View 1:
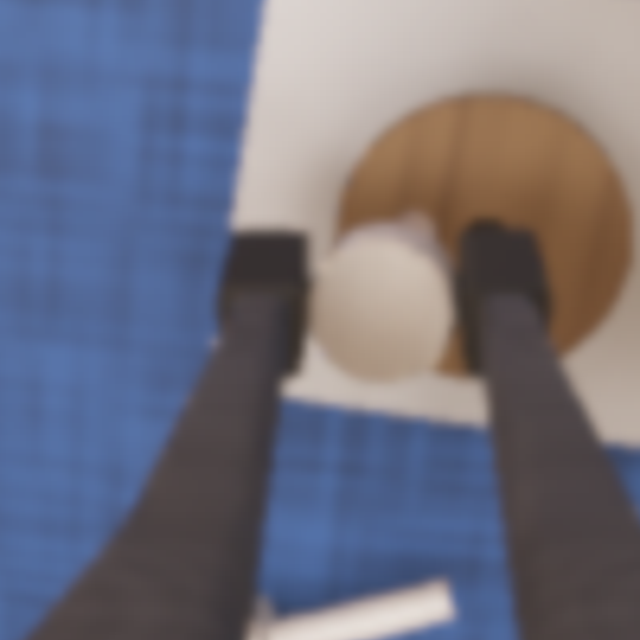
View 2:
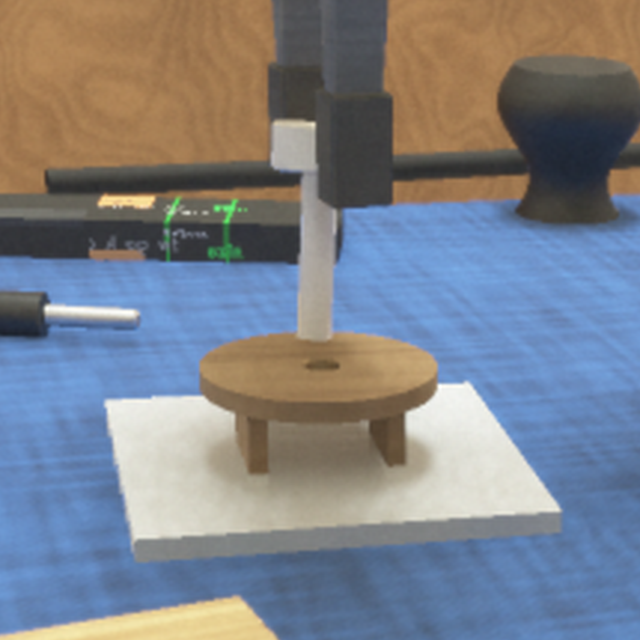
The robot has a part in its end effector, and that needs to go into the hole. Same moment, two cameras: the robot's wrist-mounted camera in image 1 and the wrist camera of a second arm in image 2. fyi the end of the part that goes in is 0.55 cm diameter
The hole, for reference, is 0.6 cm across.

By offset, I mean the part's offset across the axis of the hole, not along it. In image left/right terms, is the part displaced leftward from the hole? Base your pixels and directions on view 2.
Yes
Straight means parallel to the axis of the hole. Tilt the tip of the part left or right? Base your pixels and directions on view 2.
Right
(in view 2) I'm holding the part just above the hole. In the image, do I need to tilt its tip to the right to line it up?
Yes
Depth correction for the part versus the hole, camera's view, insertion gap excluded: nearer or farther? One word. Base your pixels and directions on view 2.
nearer
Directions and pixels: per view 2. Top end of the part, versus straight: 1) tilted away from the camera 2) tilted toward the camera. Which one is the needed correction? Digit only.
2
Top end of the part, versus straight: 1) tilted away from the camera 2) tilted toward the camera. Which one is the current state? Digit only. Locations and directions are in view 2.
1
